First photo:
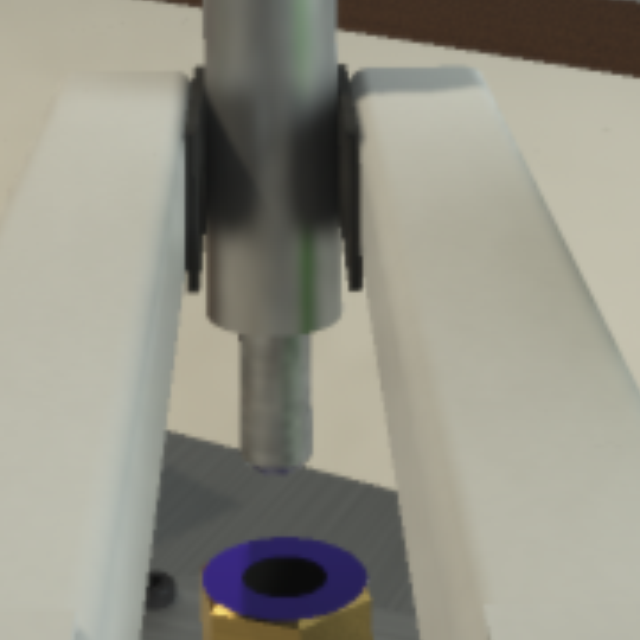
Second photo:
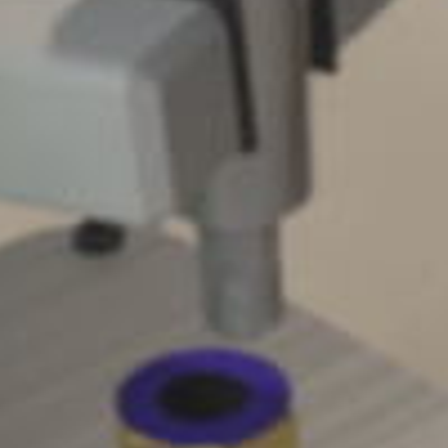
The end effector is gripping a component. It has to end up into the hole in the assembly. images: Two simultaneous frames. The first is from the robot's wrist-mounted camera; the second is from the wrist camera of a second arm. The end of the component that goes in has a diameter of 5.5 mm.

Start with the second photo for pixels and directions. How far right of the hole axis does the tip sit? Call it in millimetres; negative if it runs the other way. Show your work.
Tip at (243, 325), hole at (204, 397)
Gap along the axis ≈ 6.6 mm
Pushed straight in, it lands at (248, 404)
Its miss has a component of 43.8 px right
Scale that way ≈ 14.6 px/mm
Offset = 43.8 / 14.6 = 3.0 mm
Final answer: 3.0
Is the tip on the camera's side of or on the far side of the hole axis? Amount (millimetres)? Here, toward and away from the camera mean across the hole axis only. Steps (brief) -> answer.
The second photo: tip at (243, 325), hole at (204, 397)
The first photo: tip at (276, 464), hole at (284, 577)
Let g be the gap along the axis, d the offset away from the second photo's camera, and s the offset to the right in the second photo
s ≈ 3.0 mm
In the second photo it looks 4.7 mm out along the axis: 0.82 g + 0.57 d - 0.01 s = 4.7
In the first photo it looks -0.4 mm across the axis (right is positive): -0.86 d - 0.51 s = -0.4
Solving: g = 6.7 mm, d = -1.3 mm
Final answer: camera's side, 1.3 mm
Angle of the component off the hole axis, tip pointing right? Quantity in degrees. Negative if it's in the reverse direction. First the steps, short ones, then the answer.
Tip at (243, 325)
10 mm back along its center line: (235, 199)
If it were straight, that would be at (235, 199)
The difference has a component of 0.0 px left
At about 15.33 px/mm, that's 0.0 / 15.33 = 0.0 mm
Its tail end leans asin(0.0 / 10) = 0° that way
Final answer: 0
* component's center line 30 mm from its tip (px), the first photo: (270, 58)
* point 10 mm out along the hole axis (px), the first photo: (282, 433)
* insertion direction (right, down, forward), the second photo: [-0.03, 0.82, 0.57]
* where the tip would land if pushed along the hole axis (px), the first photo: (278, 555)
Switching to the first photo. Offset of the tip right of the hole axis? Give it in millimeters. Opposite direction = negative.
-0.4
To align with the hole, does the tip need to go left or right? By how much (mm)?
right, 0.4 mm
